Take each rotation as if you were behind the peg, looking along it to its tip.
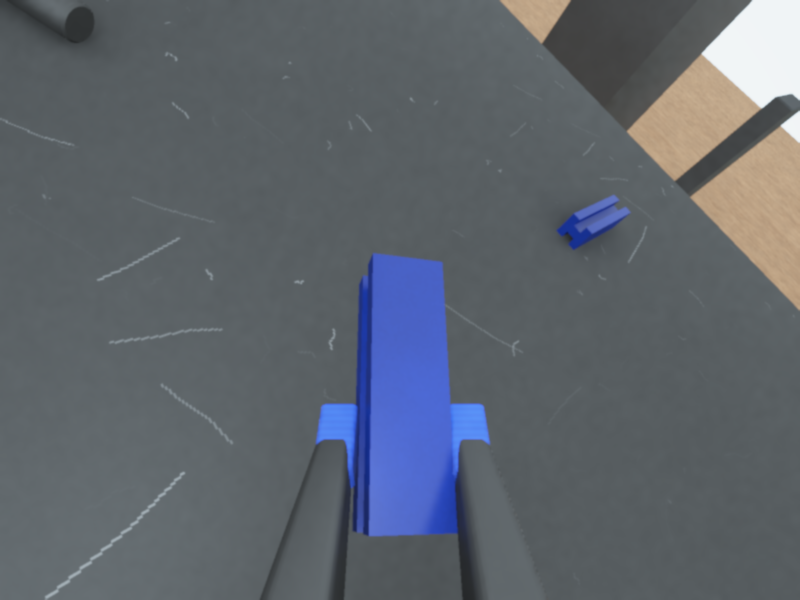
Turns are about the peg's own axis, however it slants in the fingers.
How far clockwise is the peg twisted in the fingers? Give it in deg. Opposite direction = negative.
16
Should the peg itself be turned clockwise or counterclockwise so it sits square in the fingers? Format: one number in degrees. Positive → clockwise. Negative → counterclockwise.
-16
